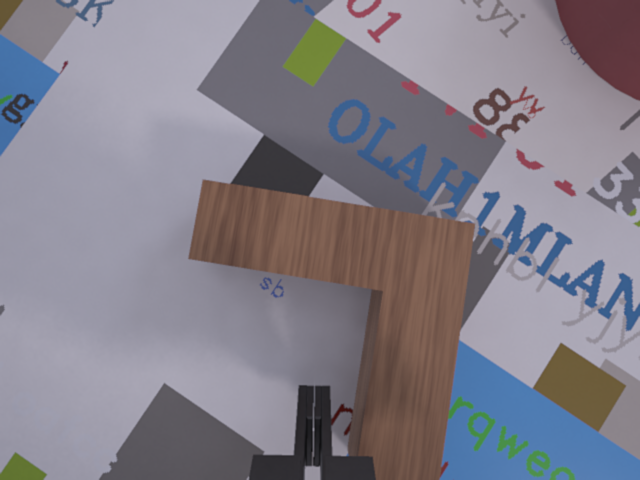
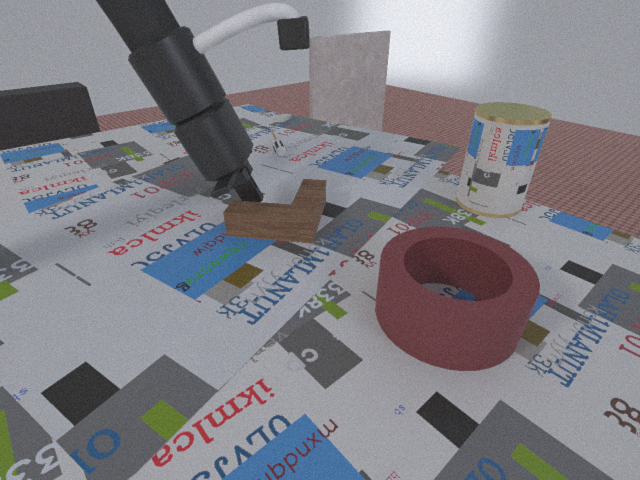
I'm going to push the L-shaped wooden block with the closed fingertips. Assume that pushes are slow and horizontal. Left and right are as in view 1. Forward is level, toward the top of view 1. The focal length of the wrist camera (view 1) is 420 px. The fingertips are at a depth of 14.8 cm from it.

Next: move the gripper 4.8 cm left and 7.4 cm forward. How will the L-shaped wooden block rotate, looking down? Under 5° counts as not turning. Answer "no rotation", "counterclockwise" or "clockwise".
clockwise

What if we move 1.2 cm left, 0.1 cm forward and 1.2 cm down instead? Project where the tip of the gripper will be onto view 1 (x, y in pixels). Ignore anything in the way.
[283, 396]
